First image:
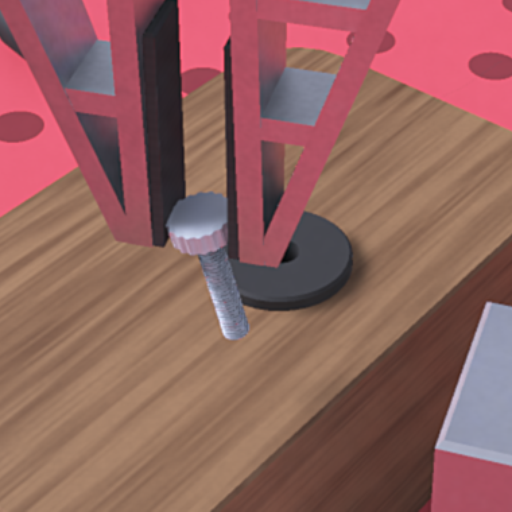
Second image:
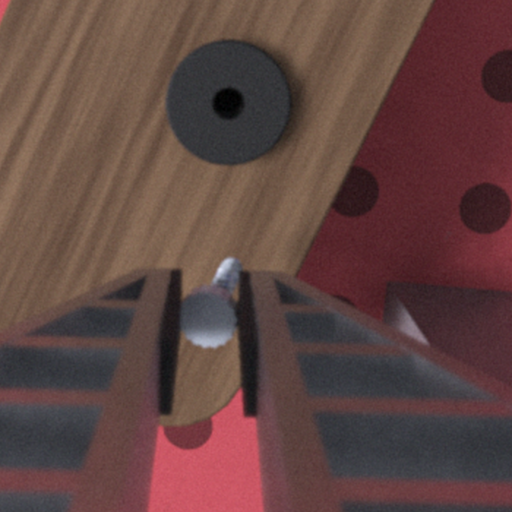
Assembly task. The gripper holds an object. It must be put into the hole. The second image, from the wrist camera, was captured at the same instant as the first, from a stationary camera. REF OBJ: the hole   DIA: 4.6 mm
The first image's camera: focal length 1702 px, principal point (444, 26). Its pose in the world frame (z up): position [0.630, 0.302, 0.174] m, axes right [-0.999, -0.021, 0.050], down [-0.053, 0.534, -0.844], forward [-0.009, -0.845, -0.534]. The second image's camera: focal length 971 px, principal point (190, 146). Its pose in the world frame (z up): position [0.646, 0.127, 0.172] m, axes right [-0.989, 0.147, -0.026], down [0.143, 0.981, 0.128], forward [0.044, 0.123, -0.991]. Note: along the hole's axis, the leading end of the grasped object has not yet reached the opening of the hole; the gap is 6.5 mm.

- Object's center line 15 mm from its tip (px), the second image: (211, 310)
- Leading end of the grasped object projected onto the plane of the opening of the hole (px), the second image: (231, 256)
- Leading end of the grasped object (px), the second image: (232, 267)

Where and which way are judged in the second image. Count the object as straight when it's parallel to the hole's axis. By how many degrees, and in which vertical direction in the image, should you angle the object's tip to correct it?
6° down
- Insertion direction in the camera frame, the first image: [-0.05, 0.84, 0.53]
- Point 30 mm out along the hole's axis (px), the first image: (280, 48)
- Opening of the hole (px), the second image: (228, 103)

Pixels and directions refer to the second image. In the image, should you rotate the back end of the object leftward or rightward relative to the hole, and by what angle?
Rightward, 11°

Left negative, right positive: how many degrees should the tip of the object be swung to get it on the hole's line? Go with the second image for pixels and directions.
-11°
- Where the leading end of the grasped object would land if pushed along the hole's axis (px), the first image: (237, 373)
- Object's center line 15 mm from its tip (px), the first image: (205, 233)
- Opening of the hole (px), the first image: (281, 251)
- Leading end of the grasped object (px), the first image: (236, 330)

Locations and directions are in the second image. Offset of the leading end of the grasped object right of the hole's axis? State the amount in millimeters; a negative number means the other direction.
0.5

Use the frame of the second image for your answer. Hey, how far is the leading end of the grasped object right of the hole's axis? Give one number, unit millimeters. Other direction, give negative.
0.5

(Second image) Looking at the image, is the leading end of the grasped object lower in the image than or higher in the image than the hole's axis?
Lower

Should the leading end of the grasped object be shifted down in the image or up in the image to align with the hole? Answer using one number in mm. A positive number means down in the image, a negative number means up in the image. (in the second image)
-21.9

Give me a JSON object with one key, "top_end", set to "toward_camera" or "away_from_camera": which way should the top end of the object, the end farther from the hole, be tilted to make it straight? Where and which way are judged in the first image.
{"top_end": "away_from_camera"}

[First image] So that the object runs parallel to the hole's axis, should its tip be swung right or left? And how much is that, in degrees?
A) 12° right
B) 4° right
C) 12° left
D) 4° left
C
